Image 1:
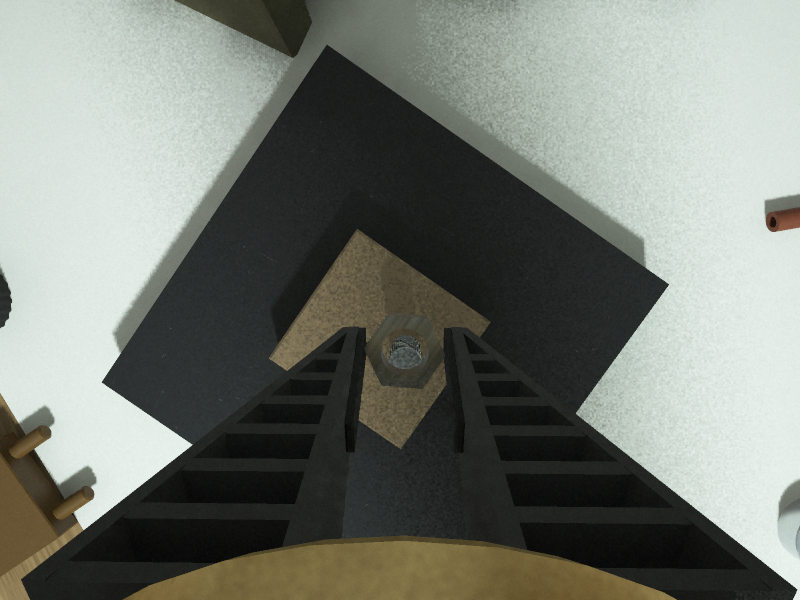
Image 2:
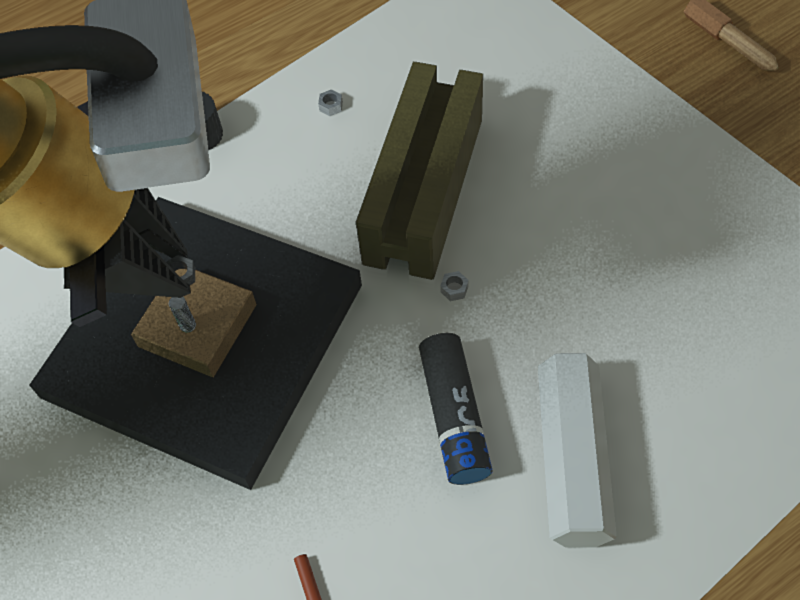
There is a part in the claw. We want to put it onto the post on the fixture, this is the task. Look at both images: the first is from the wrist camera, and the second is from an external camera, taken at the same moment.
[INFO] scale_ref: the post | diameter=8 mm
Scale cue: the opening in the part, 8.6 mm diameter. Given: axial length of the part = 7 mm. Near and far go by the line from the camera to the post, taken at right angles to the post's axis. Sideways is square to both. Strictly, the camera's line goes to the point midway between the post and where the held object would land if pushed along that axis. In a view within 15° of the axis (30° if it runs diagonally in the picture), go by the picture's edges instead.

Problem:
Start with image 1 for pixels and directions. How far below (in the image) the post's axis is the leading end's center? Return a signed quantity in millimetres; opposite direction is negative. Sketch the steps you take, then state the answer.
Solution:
Leading end at (404, 346), post at (405, 363)
Gap along the axis ≈ 19.5 mm
Pushed straight on, it lands at (404, 334)
Its miss has a component of 29.1 px up in the image
Scale that way ≈ 4.37 px/mm
Offset = 29.1 / 4.37 = 6.7 mm
So: -6.7

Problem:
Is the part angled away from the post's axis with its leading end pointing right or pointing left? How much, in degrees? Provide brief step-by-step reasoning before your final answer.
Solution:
Leading end at (404, 346)
10 mm back along its center line: (404, 354)
If it were straight, that would be at (404, 354)
The difference has a component of 0.0 px left
At about 5.75 px/mm, that's 0.0 / 5.75 = 0.0 mm
Its rear end leans asin(0.0 / 10) = 0° that way
So: 0°
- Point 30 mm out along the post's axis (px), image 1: (405, 393)
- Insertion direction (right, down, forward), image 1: [0.02, -0.05, 1.00]
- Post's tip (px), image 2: (176, 301)
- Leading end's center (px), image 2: (181, 277)
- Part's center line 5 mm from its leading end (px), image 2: (178, 271)
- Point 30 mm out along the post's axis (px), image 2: (160, 267)
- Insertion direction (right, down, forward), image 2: [0.05, 0.51, 0.86]
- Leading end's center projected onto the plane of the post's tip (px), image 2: (191, 298)
